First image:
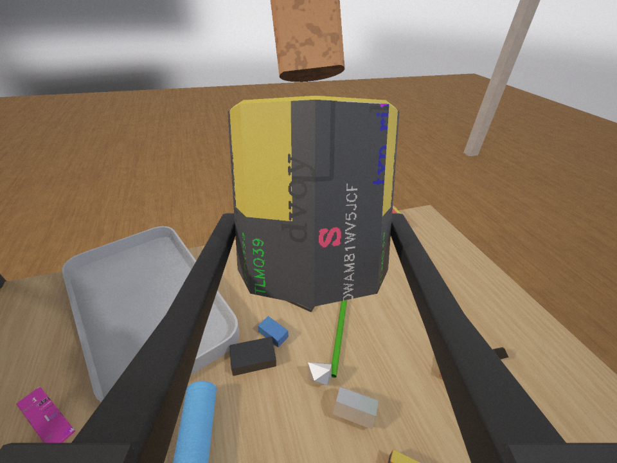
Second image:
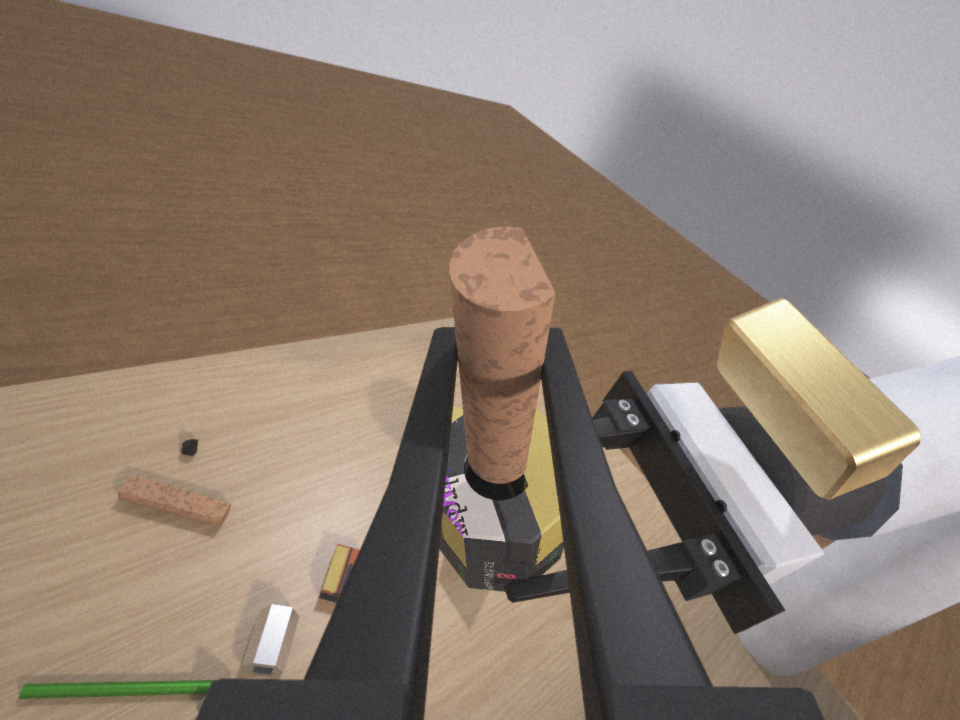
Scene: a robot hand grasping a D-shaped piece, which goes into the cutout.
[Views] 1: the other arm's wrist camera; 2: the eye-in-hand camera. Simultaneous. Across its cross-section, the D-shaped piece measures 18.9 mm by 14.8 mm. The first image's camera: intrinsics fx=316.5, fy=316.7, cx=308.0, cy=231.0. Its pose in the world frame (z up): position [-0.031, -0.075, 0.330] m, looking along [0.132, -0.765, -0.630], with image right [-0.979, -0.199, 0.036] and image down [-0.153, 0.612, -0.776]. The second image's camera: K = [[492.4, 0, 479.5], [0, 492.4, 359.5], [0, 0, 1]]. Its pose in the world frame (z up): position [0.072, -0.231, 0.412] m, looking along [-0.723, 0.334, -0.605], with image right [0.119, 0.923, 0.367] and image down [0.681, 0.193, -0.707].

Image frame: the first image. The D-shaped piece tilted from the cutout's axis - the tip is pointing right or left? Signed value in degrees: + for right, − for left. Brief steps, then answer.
Tip at (311, 73)
10 mm back along its center line: (308, 34)
If it were straight, that would be at (312, 33)
The difference has a component of 3.9 px left
At about 3.58 px/mm, that's 3.9 / 3.58 = 1.1 mm
Its tail end leans asin(1.1 / 10) = 6° that way, so its tip points right
So: 6
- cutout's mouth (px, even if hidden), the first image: (312, 108)
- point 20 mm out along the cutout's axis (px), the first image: (312, 32)
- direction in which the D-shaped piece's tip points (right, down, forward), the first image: [0.11, 0.97, 0.22]
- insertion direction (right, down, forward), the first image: [0.00, 0.96, 0.26]
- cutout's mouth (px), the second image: (498, 467)
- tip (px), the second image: (499, 452)
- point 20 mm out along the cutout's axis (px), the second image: (499, 432)
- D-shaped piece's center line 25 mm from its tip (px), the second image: (501, 412)
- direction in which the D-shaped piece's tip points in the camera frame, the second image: [0.02, 0.55, 0.83]
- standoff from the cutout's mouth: 9.6 mm
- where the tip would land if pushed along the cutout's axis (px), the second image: (498, 467)
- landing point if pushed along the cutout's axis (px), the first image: (311, 108)
